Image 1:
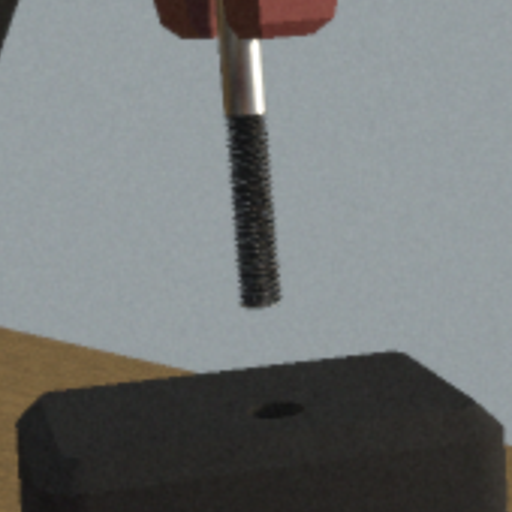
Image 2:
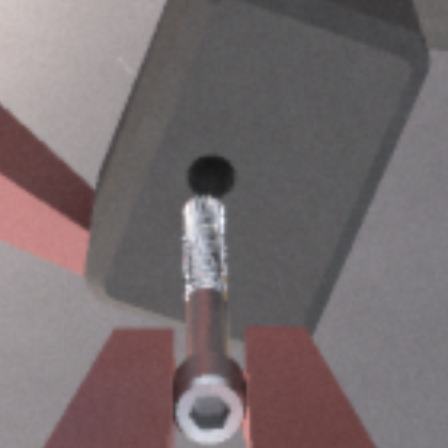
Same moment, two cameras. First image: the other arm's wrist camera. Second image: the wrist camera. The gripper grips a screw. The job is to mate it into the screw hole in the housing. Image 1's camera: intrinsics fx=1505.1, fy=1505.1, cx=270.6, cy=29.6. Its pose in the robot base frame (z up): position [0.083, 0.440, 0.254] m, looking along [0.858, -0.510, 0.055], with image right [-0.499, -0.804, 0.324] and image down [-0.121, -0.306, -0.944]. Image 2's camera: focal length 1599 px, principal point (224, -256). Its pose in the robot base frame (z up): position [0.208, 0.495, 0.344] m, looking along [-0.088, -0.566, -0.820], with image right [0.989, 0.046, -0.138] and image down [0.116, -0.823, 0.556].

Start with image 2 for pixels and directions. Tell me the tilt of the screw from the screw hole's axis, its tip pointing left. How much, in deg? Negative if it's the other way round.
1

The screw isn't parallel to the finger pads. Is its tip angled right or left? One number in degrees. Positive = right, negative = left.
-1

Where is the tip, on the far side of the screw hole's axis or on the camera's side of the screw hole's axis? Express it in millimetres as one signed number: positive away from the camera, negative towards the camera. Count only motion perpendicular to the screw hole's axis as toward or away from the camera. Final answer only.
-1.5
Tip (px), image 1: (260, 304)
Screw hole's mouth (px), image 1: (275, 410)
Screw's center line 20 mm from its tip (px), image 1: (243, 82)
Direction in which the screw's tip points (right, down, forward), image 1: [0.08, 1.00, 0.03]
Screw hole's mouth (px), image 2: (211, 176)
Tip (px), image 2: (203, 212)
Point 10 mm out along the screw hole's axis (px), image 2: (211, 225)
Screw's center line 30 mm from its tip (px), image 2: (209, 391)
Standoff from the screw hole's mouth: 10.1 mm
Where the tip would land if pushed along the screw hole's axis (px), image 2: (203, 164)
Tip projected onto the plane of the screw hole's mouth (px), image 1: (266, 415)

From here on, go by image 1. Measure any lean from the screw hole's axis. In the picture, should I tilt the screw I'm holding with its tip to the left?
Yes

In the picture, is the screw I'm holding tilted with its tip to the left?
No

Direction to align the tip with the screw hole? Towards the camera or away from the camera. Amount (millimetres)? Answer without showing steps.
Away, 1.5 mm

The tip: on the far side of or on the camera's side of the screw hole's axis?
Camera's side
